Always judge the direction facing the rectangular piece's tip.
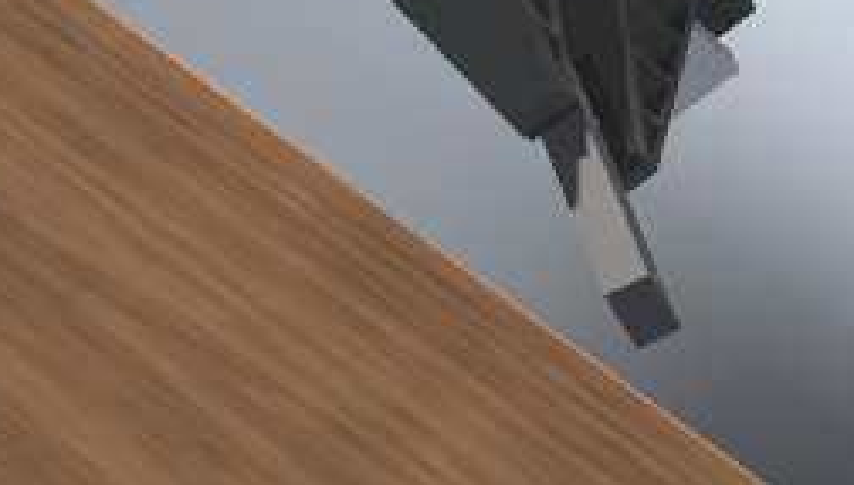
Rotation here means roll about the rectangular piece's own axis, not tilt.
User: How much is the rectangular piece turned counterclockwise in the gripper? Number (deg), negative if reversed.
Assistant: -13
